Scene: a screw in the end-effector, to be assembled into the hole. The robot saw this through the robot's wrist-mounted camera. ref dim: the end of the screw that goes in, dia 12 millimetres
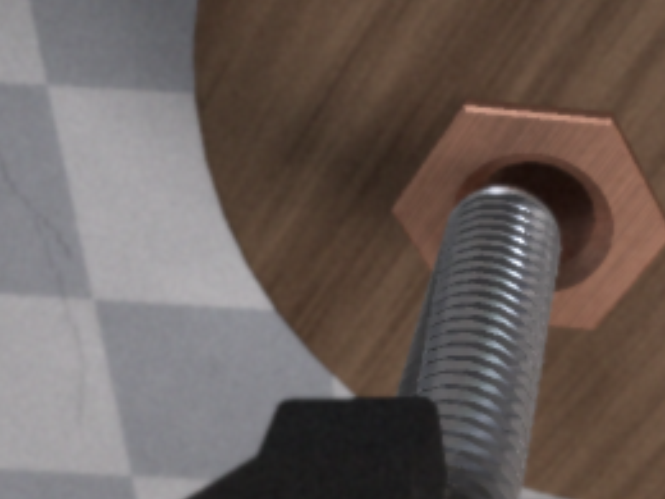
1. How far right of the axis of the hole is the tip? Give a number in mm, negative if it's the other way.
-2.7

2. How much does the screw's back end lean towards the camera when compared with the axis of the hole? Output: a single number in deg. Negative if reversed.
1

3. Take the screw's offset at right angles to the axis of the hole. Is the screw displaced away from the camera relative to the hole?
Yes

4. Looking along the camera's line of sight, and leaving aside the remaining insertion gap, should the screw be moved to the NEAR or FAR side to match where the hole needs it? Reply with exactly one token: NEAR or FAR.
NEAR

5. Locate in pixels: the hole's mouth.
(532, 225)

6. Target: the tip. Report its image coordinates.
(504, 234)

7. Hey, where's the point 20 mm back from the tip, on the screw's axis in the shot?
(479, 344)

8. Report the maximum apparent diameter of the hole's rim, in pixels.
124

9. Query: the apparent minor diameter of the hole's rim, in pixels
106

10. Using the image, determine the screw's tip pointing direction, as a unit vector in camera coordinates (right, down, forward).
[0.03, -0.56, 0.83]

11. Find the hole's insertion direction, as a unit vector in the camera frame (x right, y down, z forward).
[0.03, -0.58, 0.82]

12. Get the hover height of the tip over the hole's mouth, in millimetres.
1.7

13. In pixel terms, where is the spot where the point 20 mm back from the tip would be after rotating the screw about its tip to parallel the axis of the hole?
(479, 347)

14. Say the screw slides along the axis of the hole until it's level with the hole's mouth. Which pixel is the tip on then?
(505, 226)

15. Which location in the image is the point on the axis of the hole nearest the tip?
(530, 233)

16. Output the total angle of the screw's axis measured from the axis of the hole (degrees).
1
